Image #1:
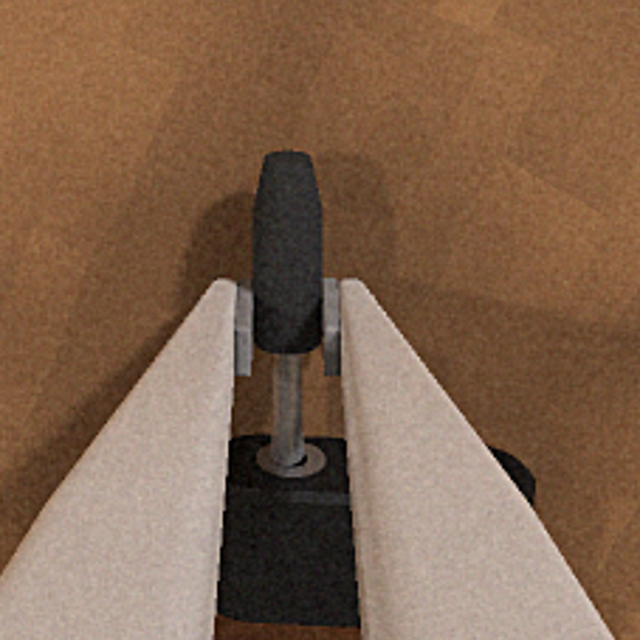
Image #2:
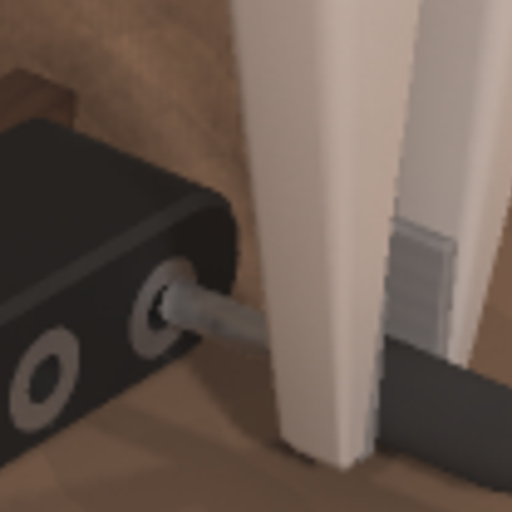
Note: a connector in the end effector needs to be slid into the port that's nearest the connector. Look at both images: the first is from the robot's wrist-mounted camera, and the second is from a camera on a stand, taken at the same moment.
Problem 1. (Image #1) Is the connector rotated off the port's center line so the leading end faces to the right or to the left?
right
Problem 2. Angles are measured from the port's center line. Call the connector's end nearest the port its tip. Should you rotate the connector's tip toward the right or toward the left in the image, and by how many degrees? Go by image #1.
Toward the left, 2.2°
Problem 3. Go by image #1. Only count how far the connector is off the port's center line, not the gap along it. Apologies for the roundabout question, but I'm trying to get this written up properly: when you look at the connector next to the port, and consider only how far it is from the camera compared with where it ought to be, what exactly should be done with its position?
Move it farther from the camera
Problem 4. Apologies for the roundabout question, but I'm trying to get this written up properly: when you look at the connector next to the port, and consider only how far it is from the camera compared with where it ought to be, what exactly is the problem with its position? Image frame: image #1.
It's too close to the camera
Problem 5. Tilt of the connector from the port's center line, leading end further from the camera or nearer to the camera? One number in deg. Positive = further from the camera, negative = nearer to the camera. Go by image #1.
-0.6
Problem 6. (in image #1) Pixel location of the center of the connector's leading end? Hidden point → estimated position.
(287, 460)
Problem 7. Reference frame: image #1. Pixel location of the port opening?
(290, 458)
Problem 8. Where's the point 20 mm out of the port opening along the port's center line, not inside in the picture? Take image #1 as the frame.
(296, 325)
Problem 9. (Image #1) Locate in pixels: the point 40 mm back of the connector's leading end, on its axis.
(287, 180)
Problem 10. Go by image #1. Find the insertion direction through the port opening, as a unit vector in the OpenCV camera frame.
[-0.04, 0.93, 0.37]
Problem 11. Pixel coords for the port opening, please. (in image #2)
(163, 307)
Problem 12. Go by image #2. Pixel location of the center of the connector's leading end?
(168, 297)
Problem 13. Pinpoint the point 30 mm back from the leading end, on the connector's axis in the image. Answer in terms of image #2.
(449, 417)
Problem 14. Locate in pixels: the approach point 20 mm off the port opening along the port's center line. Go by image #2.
(343, 388)
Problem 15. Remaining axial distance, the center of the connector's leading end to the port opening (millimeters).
0.2 mm
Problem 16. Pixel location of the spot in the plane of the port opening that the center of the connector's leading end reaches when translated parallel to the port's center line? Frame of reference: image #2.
(166, 296)
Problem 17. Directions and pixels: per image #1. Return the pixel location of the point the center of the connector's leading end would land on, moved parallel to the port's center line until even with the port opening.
(287, 462)
